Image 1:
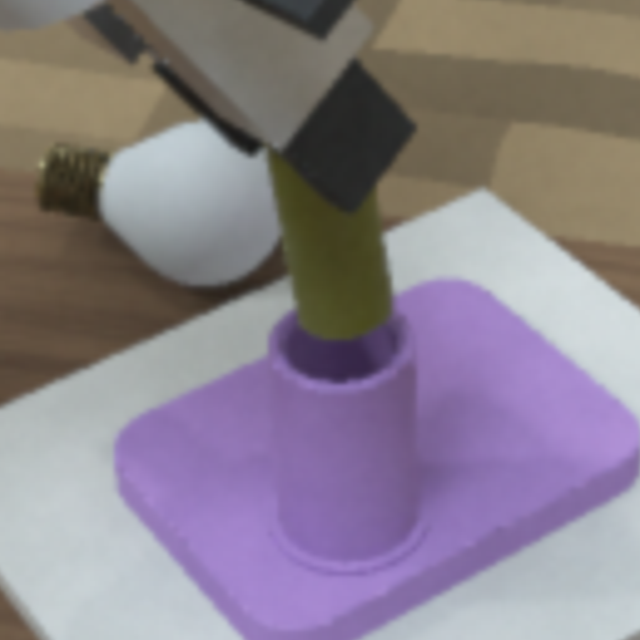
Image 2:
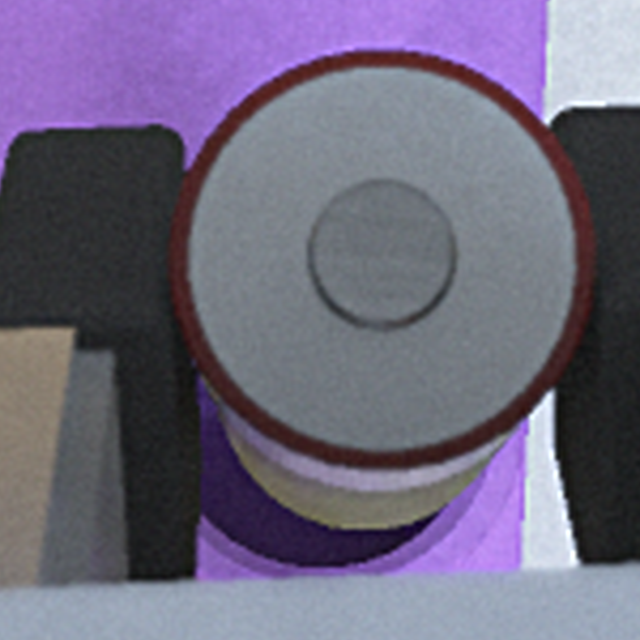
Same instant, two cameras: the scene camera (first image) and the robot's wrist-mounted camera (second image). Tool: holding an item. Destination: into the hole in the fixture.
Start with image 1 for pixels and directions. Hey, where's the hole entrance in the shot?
(340, 340)

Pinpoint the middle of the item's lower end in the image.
(346, 309)

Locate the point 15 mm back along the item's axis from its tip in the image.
(334, 243)

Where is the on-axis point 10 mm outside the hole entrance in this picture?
(339, 298)

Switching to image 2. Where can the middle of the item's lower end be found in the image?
(363, 384)

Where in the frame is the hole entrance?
(321, 406)

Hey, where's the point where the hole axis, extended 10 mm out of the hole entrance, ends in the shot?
(334, 382)

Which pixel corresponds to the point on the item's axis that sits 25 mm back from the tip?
(369, 346)

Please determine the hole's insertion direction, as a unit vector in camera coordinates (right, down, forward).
[-0.05, 0.24, 0.97]

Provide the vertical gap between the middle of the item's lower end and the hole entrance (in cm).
0.87

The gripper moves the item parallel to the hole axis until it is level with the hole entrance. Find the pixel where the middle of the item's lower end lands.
(351, 405)

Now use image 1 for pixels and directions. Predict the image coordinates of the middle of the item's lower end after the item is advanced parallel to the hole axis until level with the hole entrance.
(348, 345)

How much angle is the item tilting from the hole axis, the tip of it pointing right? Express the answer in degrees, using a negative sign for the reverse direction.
6.3

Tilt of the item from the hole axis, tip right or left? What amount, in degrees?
6.3 degrees right

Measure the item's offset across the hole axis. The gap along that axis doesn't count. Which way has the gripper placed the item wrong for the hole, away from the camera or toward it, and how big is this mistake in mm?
Toward the camera, 1.5 mm.

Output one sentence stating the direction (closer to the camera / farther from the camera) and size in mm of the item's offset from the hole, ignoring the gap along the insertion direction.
The item is 1.5 mm closer to the camera.
